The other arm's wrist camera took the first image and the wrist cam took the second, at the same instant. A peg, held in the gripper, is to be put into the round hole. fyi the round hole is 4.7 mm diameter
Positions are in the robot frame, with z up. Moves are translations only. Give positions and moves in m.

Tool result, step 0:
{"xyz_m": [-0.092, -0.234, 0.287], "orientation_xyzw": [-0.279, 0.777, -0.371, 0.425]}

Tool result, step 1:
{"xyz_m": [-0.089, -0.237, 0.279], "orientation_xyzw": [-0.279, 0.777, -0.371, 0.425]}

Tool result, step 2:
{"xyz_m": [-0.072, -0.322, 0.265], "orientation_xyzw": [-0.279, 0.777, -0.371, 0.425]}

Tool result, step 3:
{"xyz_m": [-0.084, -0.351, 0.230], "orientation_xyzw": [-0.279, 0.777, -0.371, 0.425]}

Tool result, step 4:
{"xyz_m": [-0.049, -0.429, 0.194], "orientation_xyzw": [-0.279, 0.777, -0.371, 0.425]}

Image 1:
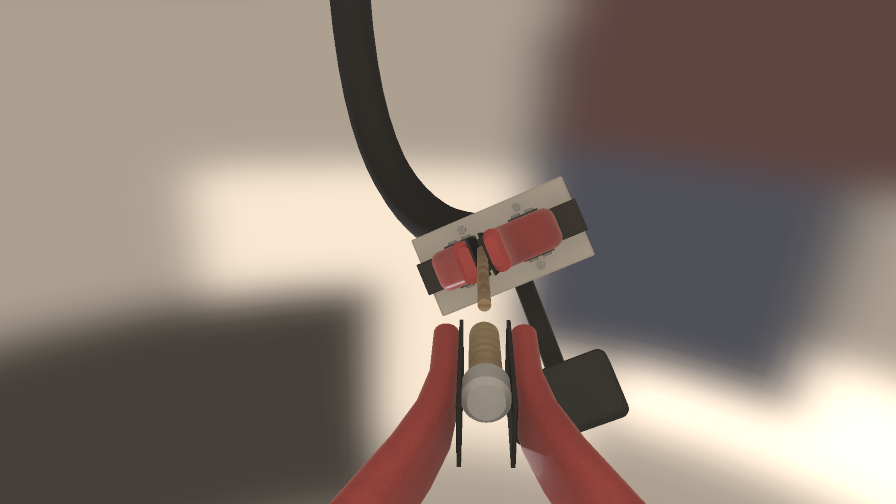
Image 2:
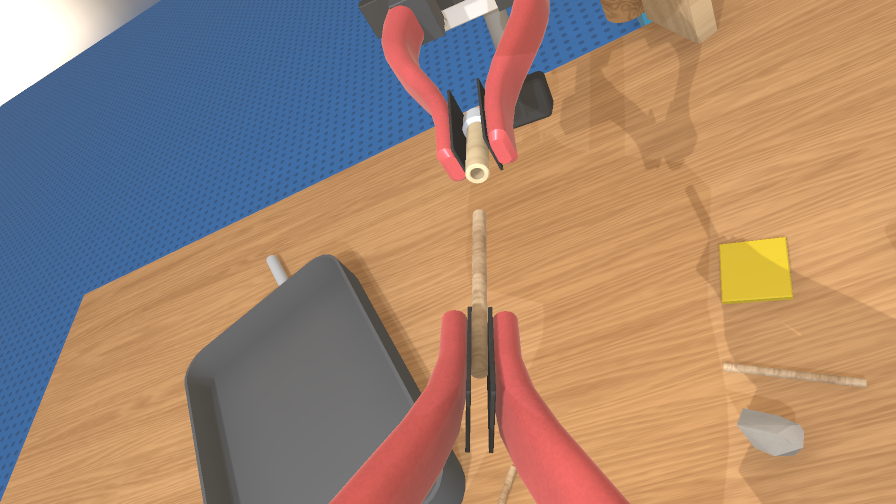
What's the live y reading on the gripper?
-0.429 m
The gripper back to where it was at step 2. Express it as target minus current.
[-0.023, 0.107, 0.071]
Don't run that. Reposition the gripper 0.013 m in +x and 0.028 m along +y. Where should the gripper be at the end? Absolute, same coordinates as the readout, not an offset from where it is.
[-0.036, -0.401, 0.194]
